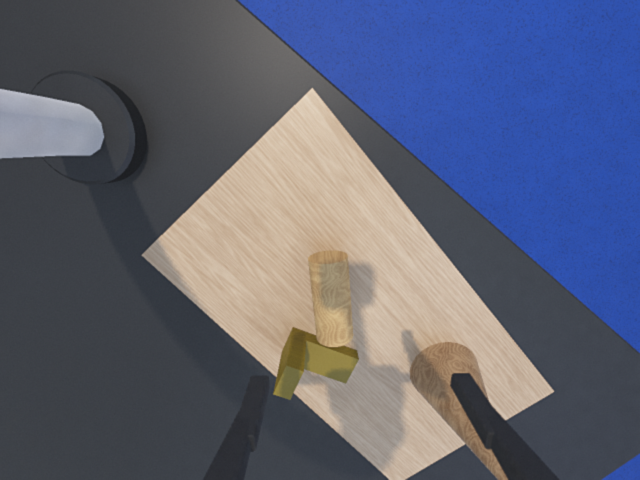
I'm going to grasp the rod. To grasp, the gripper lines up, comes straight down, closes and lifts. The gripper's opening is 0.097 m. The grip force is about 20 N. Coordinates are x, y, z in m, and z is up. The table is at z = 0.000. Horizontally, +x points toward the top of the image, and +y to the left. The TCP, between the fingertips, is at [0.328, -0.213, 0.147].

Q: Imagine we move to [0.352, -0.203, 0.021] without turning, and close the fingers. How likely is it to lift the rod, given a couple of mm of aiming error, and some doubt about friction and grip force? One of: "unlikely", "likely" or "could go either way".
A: likely

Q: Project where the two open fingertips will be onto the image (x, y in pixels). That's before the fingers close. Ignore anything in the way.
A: [280, 259] and [384, 257]

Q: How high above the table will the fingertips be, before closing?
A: 0.021 m

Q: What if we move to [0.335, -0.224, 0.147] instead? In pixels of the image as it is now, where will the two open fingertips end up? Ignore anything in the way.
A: [289, 371] and [472, 368]

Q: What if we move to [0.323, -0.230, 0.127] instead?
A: [303, 363] and [463, 361]
